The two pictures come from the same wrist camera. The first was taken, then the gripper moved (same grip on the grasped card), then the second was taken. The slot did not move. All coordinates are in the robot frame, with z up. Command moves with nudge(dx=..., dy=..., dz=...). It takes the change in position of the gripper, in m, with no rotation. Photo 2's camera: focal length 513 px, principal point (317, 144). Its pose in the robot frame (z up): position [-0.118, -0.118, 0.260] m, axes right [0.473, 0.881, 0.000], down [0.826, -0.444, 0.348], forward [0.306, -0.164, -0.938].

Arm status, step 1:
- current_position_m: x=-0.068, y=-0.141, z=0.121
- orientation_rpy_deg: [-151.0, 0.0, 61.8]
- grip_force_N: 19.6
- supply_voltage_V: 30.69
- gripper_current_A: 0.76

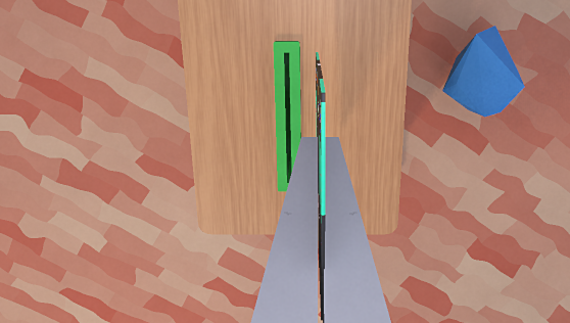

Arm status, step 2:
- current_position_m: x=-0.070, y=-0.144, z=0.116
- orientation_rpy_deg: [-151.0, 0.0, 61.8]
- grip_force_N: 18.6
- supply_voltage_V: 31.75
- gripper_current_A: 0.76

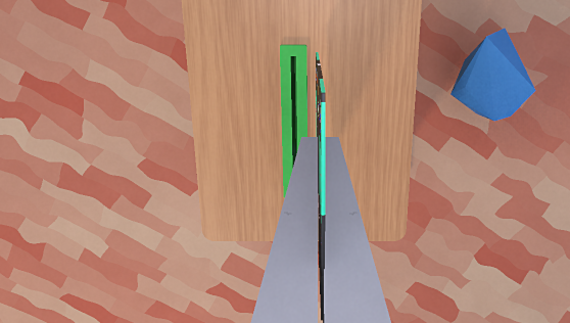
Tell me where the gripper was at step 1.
x=-0.068, y=-0.141, z=0.121
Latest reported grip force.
18.6 N
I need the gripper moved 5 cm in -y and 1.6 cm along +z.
nudge(dx=0.000, dy=-0.050, dz=0.016)
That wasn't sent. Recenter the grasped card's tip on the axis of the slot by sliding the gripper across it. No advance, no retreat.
nudge(dx=-0.002, dy=-0.009, dz=0.000)
